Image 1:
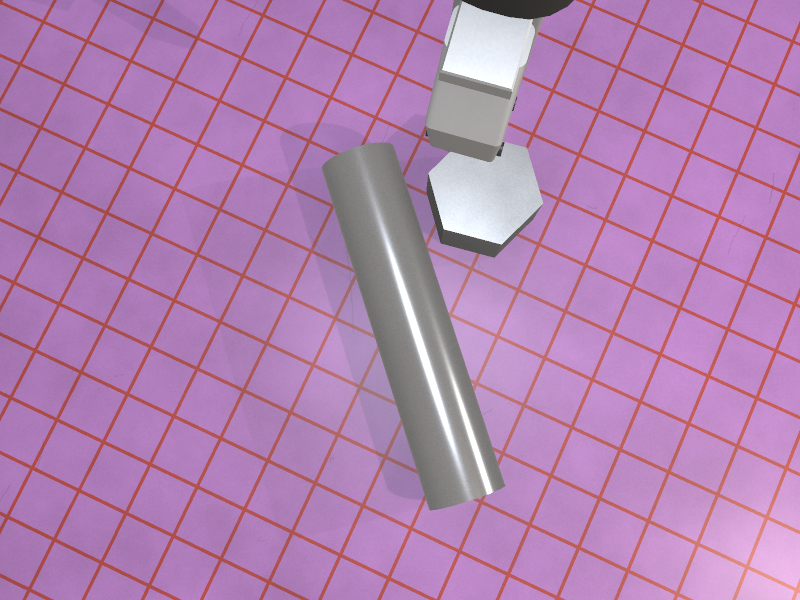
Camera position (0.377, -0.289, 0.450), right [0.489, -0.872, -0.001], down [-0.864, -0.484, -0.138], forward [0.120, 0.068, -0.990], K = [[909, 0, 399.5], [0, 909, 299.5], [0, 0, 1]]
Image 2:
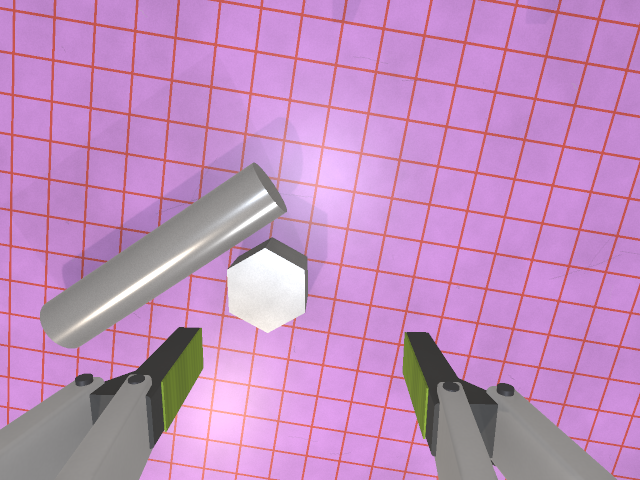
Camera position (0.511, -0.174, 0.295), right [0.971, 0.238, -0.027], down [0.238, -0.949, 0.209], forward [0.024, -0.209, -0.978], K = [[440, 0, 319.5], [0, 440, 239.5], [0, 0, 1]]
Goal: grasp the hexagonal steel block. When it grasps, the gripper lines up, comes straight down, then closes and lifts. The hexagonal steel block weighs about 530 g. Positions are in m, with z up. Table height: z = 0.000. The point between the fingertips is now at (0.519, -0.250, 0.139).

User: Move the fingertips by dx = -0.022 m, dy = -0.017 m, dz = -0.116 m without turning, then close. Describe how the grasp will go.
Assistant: It's held firmly, and lifts cleanly.

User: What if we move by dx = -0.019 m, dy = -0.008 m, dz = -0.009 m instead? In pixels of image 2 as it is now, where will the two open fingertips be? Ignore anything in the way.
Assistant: (161, 343) and (349, 347)

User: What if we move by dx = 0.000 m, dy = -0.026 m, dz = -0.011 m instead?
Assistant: (199, 392) and (381, 396)

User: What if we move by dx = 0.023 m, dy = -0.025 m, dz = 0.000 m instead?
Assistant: (247, 417) and (441, 422)

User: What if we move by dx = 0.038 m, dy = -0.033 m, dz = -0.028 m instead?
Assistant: (286, 403) and (452, 407)
